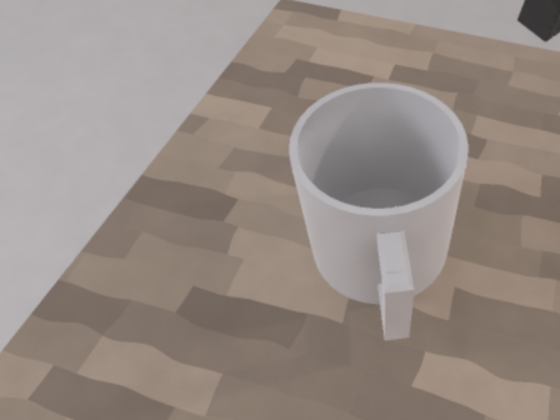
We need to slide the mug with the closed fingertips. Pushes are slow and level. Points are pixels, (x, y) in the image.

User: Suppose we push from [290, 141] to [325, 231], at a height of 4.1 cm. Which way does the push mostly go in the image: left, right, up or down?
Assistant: down

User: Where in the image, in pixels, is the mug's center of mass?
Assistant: [381, 214]

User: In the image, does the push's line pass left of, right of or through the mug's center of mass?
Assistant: Left of it

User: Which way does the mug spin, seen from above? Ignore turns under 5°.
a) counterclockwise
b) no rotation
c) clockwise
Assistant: a
